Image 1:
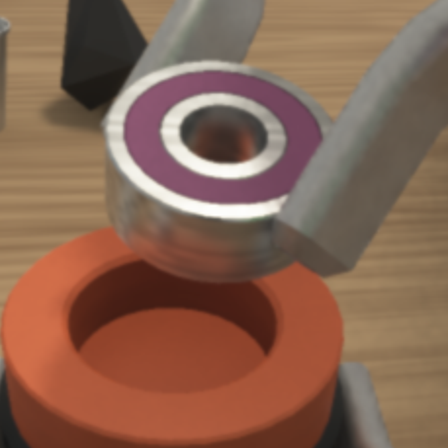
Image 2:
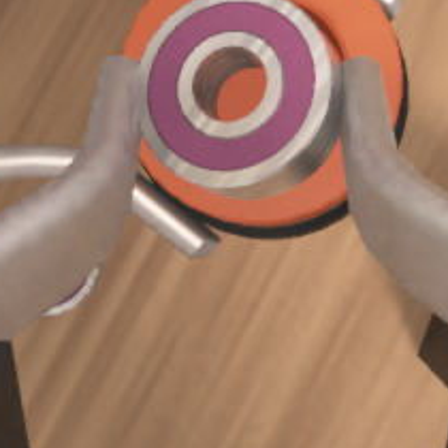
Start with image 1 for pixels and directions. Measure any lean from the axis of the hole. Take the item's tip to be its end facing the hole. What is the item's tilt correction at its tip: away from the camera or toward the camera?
The tip needs 11° toward the camera.
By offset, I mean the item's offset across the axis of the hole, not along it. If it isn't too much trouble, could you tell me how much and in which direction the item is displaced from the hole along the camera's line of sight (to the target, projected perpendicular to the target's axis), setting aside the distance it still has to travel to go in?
4.0 mm away from the camera
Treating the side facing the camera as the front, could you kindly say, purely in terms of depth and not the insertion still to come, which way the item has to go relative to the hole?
Toward the front
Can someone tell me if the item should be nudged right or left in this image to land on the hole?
It should be nudged left.
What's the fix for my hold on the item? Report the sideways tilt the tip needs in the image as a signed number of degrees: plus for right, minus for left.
3°
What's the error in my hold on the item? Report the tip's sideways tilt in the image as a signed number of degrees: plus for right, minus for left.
-3°
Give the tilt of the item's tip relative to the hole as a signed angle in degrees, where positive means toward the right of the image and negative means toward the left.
-3°
